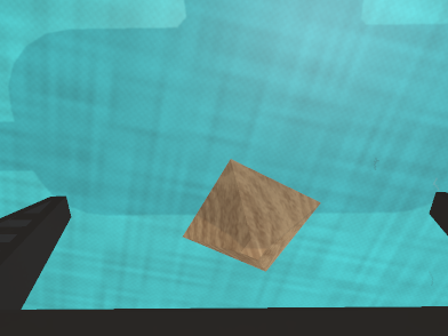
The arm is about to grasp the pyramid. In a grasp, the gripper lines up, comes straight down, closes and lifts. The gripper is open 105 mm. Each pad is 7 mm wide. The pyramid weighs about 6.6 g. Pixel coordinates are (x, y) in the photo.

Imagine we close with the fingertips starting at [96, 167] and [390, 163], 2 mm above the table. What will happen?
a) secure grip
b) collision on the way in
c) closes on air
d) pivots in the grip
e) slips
e
